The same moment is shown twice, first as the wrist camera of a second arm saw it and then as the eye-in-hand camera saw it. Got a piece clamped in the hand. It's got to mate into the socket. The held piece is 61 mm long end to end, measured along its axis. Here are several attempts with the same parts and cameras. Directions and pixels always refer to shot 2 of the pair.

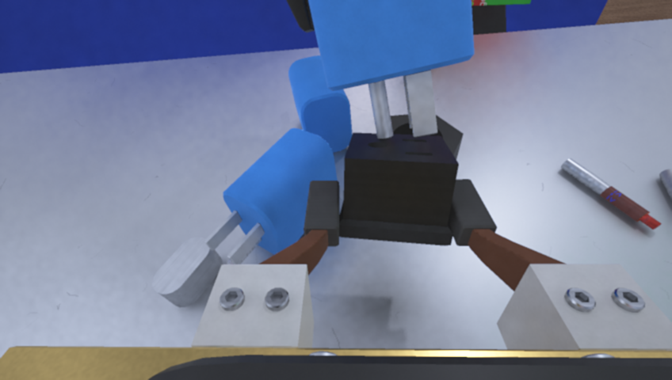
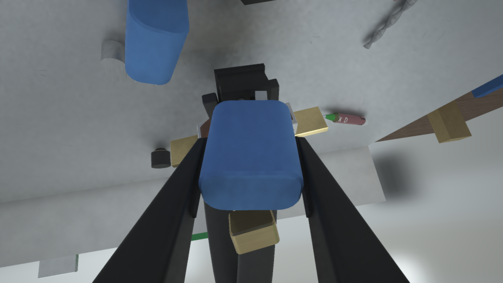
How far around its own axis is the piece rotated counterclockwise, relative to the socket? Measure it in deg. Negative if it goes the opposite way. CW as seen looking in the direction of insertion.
0
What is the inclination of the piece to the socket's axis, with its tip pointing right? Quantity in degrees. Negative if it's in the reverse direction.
12
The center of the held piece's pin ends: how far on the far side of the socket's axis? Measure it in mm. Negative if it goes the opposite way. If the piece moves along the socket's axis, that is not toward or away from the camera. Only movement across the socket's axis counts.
-4.9
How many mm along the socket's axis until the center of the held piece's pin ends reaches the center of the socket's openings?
2.0 mm

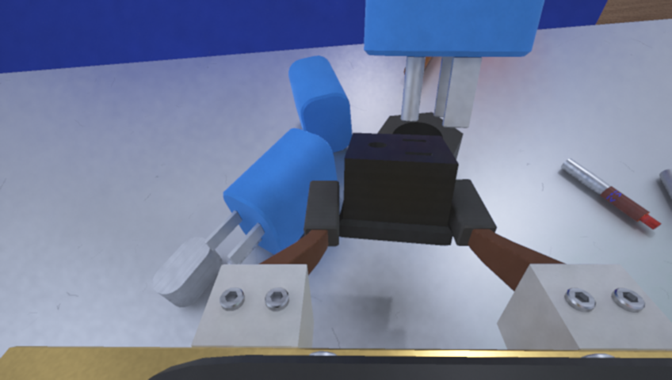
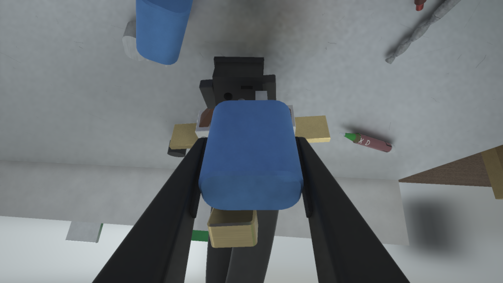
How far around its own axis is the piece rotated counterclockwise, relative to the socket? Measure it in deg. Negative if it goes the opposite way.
2
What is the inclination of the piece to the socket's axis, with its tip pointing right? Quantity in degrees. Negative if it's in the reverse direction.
0
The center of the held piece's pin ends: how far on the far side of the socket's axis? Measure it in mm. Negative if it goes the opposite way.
-2.0
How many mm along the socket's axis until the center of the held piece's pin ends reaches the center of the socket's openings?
7.0 mm
